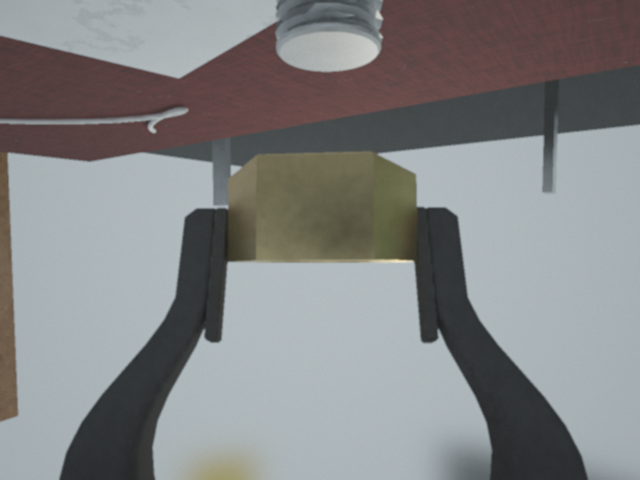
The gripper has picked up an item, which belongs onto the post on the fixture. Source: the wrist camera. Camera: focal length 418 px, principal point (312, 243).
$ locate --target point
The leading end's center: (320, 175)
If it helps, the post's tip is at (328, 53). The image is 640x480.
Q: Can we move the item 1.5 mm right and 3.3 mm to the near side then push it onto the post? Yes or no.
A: No. Swing the item's rear end 6° to the far side, pivoting on its leading end. Then make that move, and push it straight on.
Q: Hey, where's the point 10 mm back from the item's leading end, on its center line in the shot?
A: (320, 225)
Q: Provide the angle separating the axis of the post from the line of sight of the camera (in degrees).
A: 69°
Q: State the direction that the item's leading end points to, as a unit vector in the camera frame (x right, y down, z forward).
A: [0.00, -1.00, 0.06]
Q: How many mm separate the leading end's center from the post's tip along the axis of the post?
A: 21.9 mm
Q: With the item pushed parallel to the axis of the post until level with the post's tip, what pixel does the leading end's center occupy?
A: (320, 60)
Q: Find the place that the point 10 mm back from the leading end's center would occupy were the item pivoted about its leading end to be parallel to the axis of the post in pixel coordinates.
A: (320, 226)
